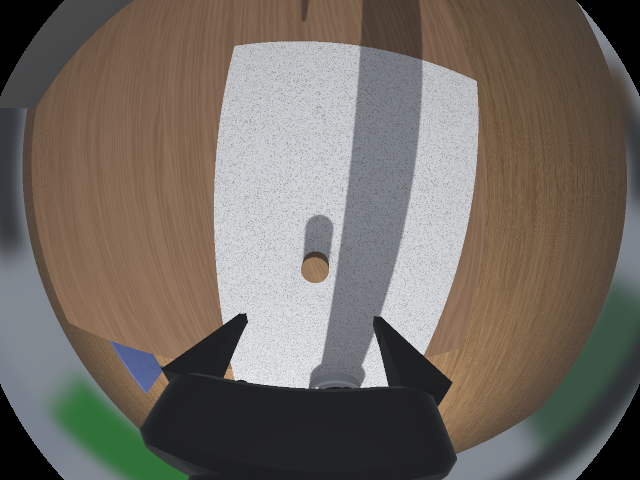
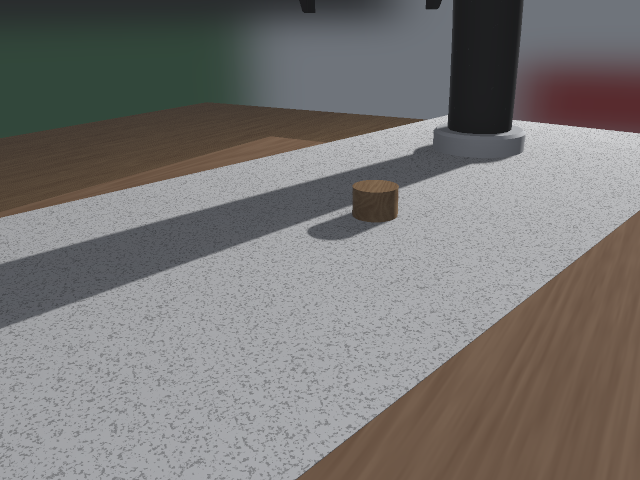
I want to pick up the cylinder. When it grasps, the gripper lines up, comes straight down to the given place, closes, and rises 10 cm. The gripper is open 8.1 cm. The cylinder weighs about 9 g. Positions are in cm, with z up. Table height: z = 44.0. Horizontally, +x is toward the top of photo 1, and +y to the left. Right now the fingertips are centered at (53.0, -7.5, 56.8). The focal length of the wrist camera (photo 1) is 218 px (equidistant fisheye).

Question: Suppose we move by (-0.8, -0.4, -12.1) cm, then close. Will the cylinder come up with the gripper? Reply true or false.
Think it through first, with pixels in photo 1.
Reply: Open fingertips: (285, 262) and (355, 262)
Their height above the table: 0.7 cm
Way in: clear.
The fingers overlap it by 1.3 cm from their tips.
Width at the pads: 3.0 cm
Once gripped, the pads press on it head-on.
Weight: about 9 g
Center of mass: (315, 267), 0.4 cm horizontally from the middle of where it's gripped
The pads can hold that.
Answer: true
